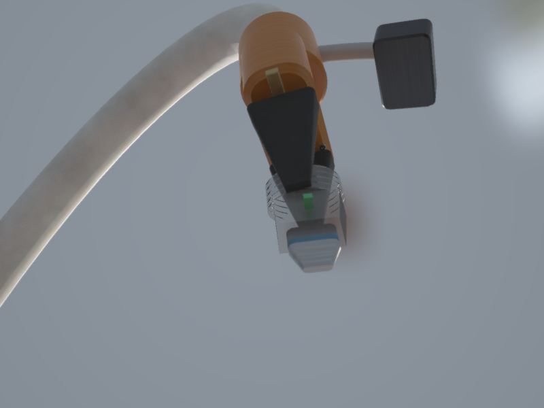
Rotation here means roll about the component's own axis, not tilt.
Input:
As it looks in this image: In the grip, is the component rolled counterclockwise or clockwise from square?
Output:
clockwise

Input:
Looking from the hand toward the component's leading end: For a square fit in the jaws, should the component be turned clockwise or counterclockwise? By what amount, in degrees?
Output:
clockwise, 11°
